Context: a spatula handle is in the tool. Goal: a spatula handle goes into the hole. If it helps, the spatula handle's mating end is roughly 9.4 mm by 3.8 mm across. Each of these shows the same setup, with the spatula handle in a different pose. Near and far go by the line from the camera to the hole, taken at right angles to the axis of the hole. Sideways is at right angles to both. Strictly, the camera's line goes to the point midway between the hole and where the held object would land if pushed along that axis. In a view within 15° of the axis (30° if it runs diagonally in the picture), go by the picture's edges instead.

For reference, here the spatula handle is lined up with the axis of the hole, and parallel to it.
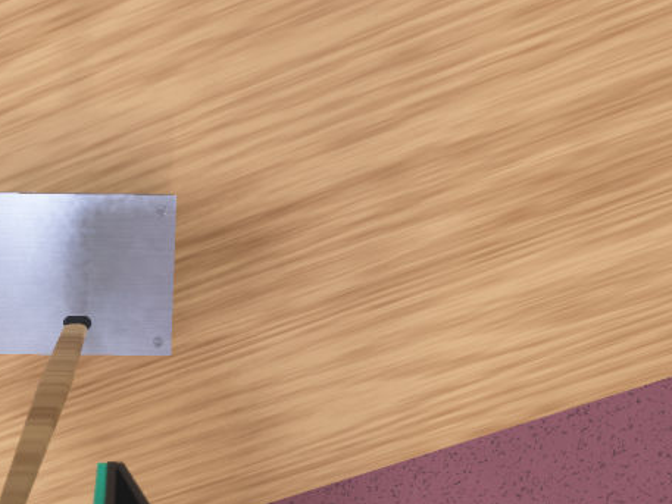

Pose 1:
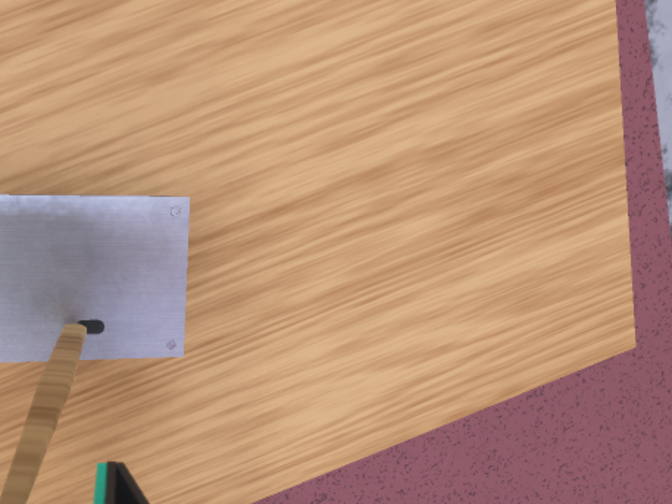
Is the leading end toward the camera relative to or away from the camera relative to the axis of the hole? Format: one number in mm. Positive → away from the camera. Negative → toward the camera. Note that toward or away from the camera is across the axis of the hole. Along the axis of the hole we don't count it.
-1.3
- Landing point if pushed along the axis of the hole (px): (75, 326)

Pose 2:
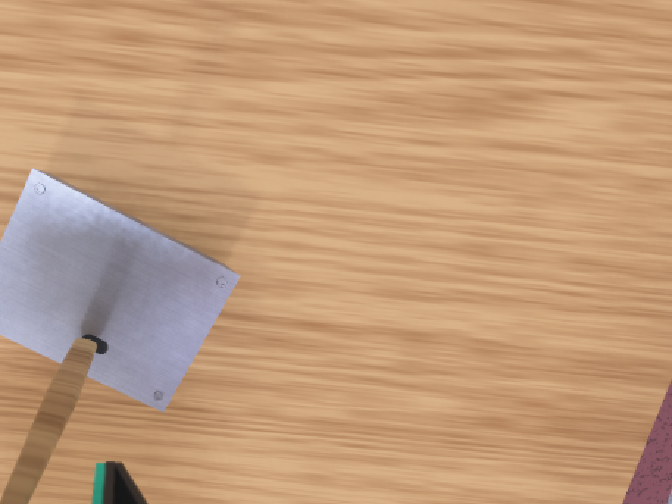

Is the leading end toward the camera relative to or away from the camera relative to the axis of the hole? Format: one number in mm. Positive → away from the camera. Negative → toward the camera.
-0.5
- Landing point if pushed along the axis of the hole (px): (86, 340)

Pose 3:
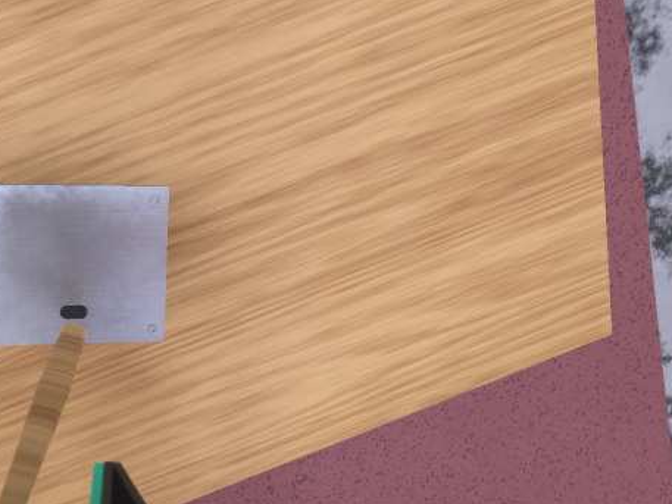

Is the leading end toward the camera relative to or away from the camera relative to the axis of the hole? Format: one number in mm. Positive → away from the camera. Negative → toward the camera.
+3.0
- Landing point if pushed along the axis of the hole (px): (75, 319)

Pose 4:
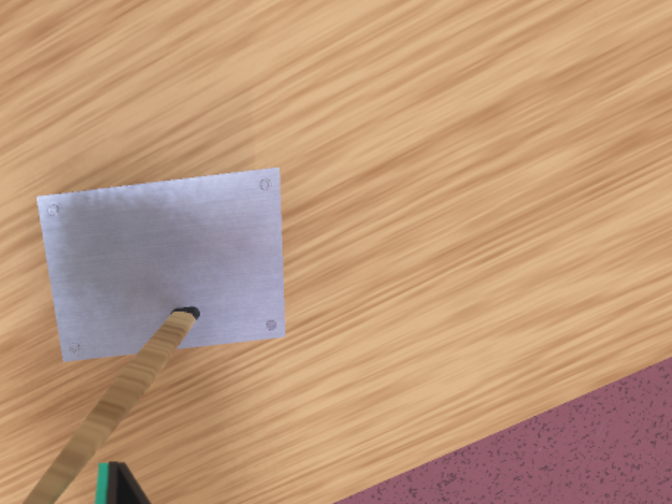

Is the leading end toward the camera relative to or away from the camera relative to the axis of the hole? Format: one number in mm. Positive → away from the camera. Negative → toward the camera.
-0.8
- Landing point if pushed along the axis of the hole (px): (184, 312)

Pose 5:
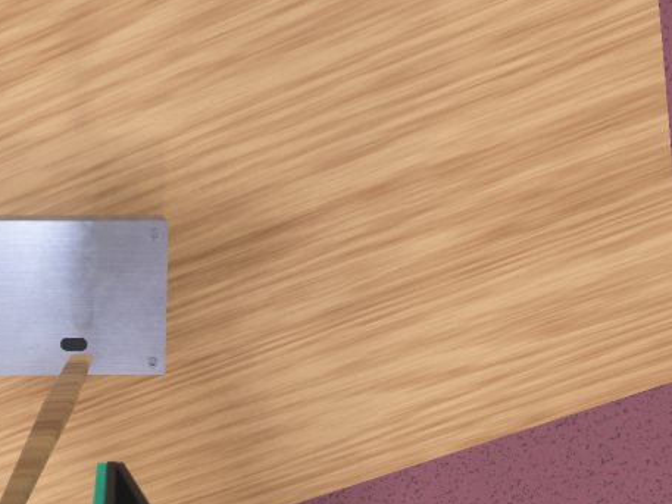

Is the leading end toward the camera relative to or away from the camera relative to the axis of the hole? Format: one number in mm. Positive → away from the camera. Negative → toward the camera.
+0.4
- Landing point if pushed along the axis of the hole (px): (84, 348)
